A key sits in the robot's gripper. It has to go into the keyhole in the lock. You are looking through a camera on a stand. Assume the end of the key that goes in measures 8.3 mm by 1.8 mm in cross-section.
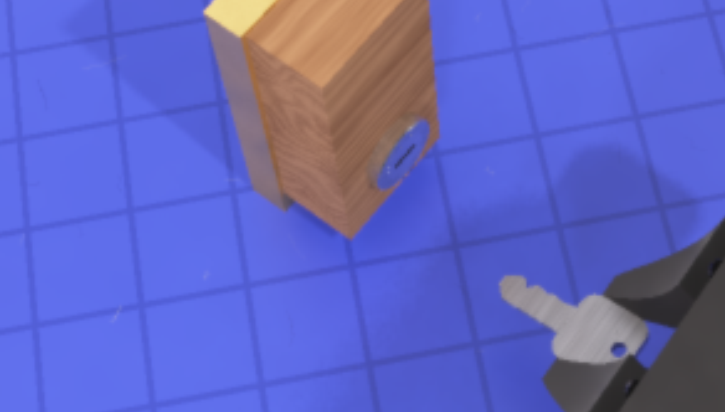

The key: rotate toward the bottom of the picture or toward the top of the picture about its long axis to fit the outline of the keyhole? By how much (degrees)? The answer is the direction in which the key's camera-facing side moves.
Can't tell exactly from this view: probably between 8° up and 28° down. I'd look again from closer, or from another side.
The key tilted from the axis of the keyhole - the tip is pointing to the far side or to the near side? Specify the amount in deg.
Far side, 11°
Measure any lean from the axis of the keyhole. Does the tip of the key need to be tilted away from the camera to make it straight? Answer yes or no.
no
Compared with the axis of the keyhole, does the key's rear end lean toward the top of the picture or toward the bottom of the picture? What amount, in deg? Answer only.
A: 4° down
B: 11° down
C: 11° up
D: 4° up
D
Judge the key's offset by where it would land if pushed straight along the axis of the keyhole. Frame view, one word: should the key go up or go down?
up
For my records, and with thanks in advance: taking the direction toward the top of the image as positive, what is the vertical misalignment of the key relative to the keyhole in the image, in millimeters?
-12.1 mm
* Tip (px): [503, 281]
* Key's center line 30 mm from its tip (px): [598, 338]
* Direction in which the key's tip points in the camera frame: [-0.76, -0.40, 0.50]
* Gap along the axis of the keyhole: 4.00 cm
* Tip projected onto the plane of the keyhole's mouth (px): [380, 195]
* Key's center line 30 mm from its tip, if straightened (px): [599, 348]
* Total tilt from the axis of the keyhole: 11°
